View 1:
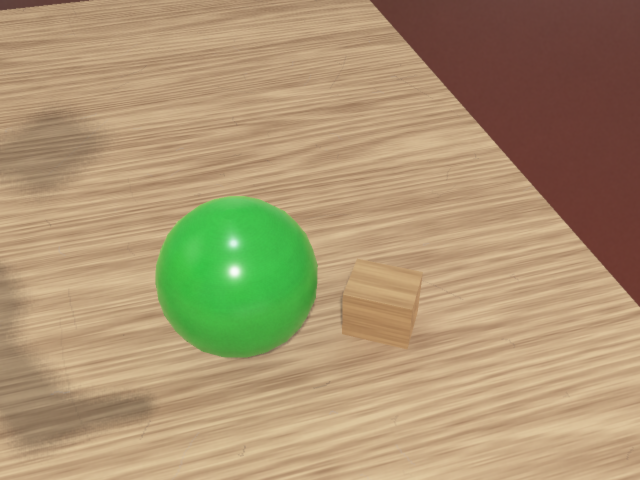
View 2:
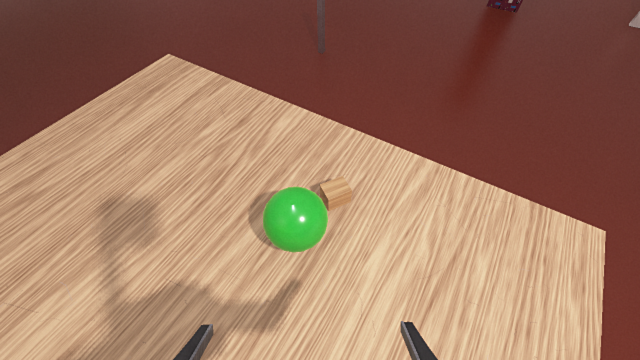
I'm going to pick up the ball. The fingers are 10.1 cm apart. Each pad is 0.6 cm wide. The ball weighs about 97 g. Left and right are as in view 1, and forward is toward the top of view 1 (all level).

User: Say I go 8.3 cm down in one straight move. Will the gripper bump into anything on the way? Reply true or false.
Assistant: false
